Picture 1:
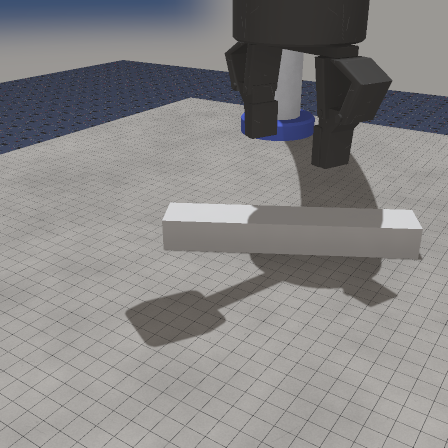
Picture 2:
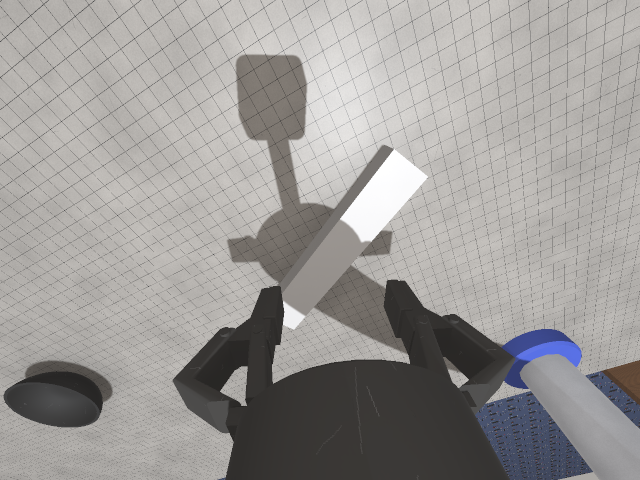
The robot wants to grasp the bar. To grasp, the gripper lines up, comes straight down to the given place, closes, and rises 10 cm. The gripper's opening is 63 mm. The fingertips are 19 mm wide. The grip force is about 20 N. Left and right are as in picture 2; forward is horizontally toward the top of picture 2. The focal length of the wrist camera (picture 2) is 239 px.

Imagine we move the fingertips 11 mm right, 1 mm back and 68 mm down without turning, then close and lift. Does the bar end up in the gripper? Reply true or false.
true

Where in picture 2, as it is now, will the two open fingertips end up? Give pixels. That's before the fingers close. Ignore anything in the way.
(302, 245) and (374, 241)

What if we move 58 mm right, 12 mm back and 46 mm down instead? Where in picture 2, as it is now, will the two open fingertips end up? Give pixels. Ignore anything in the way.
(360, 268) and (437, 264)

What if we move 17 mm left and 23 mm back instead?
(259, 326) and (355, 321)

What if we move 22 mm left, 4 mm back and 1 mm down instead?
(247, 303) and (348, 298)

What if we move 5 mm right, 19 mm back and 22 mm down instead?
(293, 298) and (379, 293)
